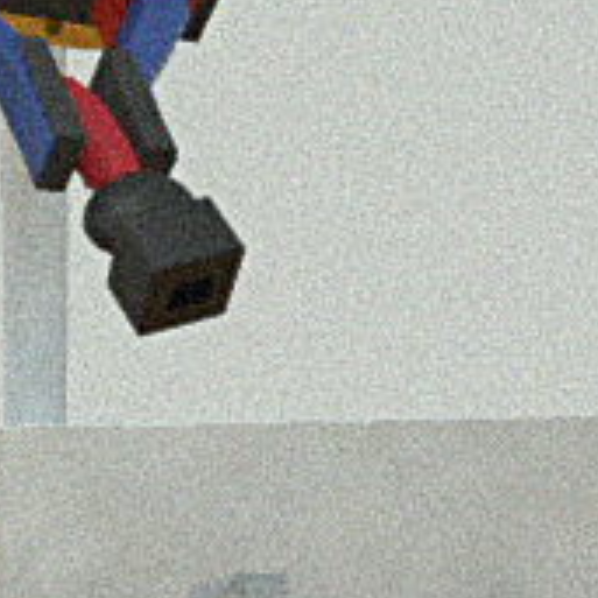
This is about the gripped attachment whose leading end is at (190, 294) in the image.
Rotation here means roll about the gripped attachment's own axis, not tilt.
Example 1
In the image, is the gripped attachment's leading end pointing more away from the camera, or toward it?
Toward

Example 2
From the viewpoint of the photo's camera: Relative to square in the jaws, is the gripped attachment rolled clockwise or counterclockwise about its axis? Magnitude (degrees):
16° counterclockwise

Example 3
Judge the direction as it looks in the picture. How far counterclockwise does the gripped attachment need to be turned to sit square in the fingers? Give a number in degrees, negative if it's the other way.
-16

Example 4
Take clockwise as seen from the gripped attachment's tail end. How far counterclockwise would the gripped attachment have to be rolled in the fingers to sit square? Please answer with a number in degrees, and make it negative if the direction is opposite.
16
